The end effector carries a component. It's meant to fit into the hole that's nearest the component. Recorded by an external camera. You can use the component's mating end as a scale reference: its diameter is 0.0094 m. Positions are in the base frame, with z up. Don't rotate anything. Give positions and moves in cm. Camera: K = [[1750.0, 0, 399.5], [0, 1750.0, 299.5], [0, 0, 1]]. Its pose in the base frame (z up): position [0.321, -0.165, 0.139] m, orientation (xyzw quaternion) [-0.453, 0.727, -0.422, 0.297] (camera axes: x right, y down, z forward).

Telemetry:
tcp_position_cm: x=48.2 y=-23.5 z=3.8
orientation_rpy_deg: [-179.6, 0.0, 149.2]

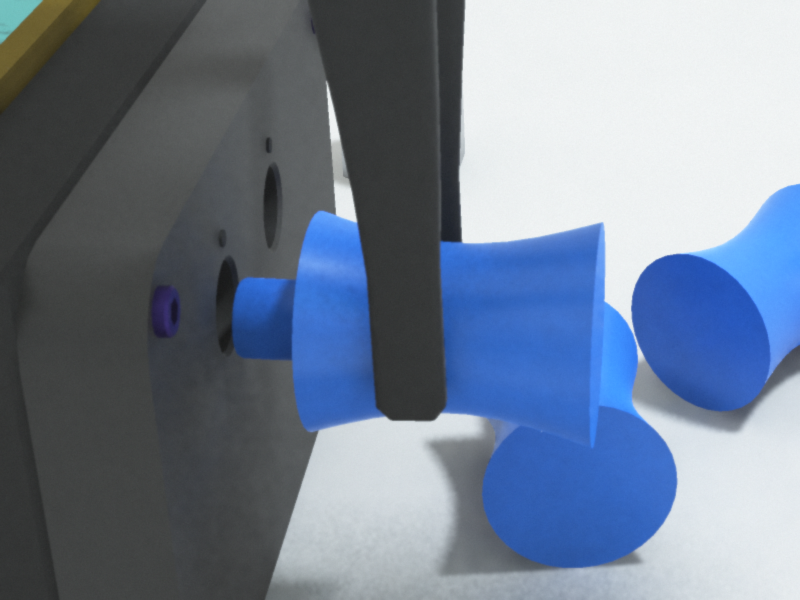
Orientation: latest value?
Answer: [-179.6, 0.0, 149.2]
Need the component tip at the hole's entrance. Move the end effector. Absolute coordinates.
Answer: x=48.3 y=-23.4 z=4.0
